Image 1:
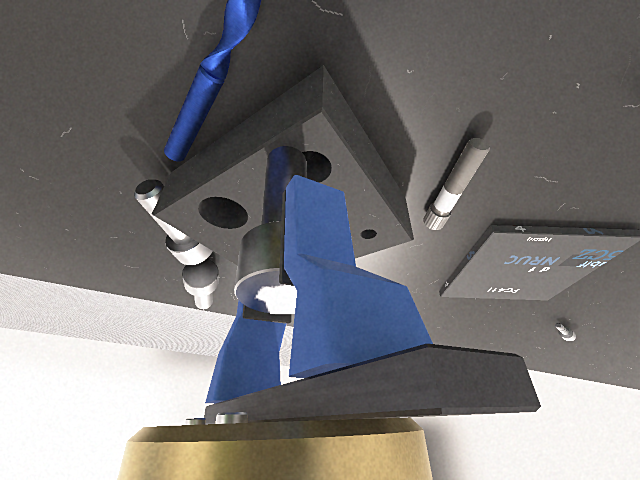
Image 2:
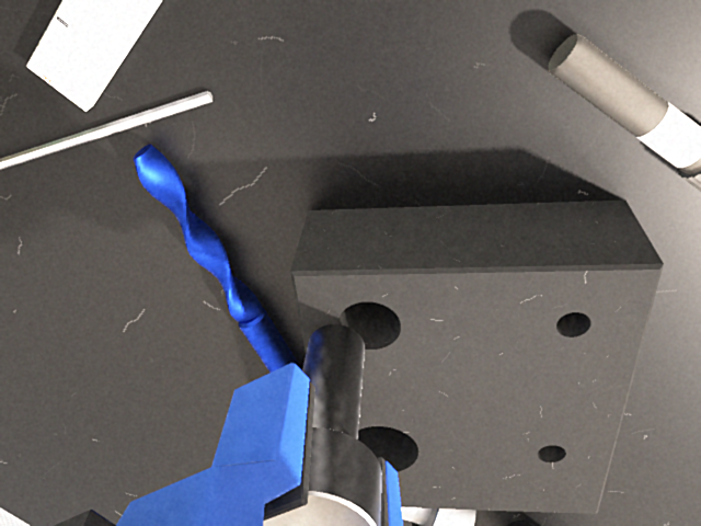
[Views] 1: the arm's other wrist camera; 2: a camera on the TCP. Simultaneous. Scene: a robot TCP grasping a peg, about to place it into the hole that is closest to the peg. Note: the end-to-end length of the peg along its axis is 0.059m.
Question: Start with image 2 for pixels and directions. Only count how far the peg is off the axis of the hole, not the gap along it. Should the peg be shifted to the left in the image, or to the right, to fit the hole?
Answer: It should be shifted to the right.
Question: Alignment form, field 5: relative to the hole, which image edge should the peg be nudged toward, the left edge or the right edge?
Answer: Right edge
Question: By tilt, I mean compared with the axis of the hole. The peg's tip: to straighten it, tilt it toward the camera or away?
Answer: Toward, by 4.6°.
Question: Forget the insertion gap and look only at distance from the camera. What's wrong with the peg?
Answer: Too far from the camera.
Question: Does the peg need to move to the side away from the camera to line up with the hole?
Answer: No
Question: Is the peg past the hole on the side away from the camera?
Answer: Yes
